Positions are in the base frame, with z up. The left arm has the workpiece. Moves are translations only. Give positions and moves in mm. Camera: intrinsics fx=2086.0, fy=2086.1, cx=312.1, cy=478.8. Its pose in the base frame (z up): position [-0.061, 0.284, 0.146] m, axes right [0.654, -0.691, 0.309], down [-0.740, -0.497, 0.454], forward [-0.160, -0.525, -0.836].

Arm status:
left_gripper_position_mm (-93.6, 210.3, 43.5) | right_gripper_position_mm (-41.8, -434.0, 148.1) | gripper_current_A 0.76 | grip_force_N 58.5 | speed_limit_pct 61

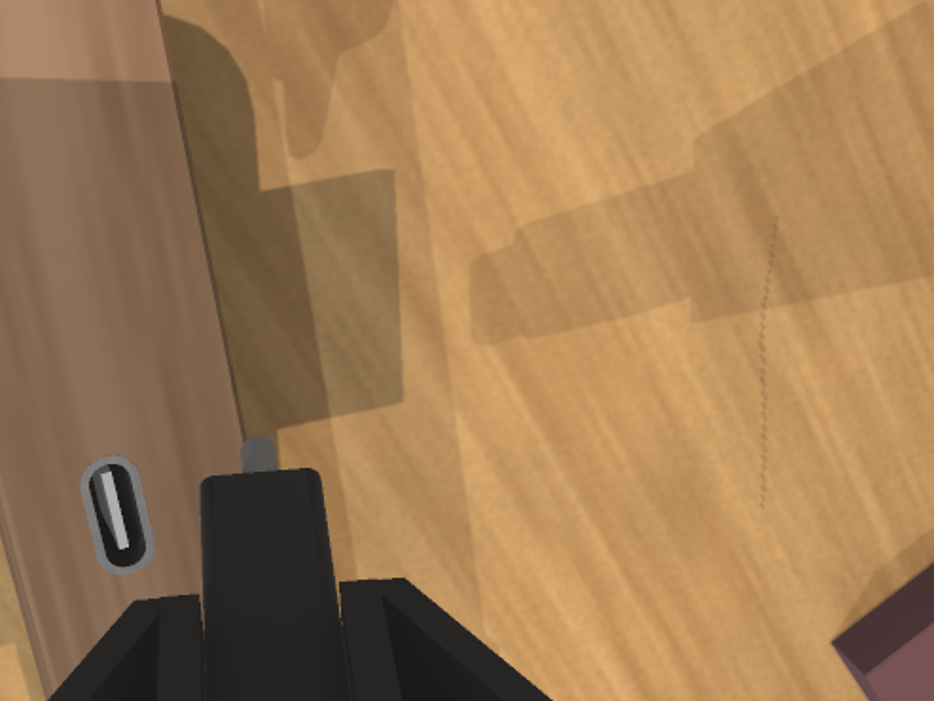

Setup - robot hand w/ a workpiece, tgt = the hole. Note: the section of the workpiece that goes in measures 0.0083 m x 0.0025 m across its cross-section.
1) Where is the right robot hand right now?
(-41.8, -434.0, 148.1)

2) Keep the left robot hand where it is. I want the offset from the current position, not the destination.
(0.0, 0.0, 0.0)
